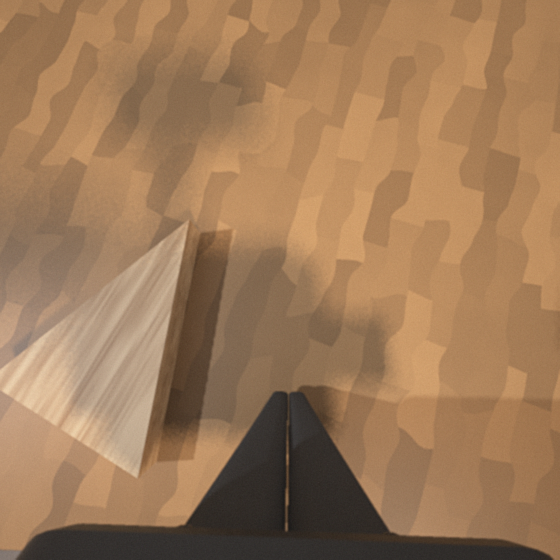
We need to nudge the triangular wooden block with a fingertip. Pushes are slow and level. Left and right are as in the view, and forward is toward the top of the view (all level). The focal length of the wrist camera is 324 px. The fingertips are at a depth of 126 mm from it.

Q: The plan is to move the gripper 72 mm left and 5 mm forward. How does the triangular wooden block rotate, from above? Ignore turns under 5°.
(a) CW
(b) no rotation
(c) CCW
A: a
